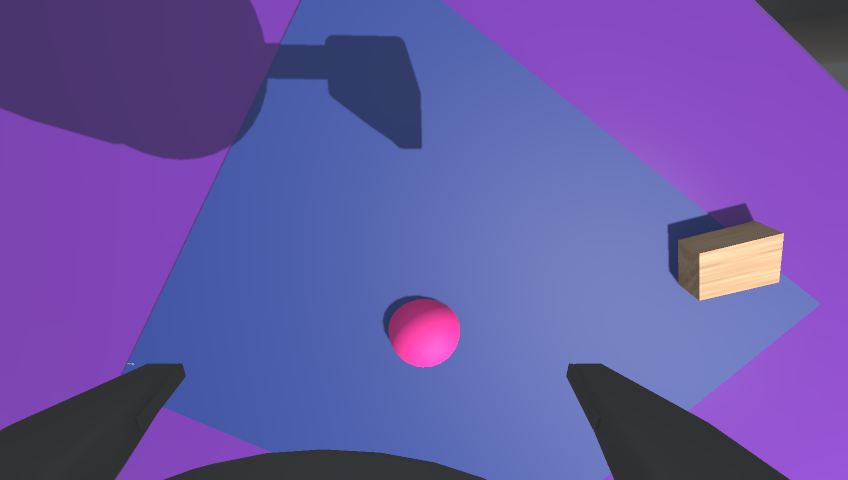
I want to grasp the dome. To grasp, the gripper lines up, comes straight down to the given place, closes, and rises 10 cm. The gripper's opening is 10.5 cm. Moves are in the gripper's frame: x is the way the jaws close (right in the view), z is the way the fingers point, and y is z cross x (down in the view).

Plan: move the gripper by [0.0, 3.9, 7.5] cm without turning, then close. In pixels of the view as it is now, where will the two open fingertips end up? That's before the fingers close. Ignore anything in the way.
[286, 325] and [499, 326]

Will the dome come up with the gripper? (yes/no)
no

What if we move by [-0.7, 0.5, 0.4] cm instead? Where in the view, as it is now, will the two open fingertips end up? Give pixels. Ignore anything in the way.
[173, 374] and [535, 374]

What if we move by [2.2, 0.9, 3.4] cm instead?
[304, 323] and [588, 324]

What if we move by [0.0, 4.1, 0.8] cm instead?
[225, 451] and [539, 450]

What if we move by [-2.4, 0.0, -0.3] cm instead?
[87, 376] and [483, 376]

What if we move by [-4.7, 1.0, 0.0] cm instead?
[22, 398] and [397, 398]

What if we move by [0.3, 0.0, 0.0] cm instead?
[197, 369] and [579, 369]

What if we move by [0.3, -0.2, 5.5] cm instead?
[267, 269] and [526, 270]
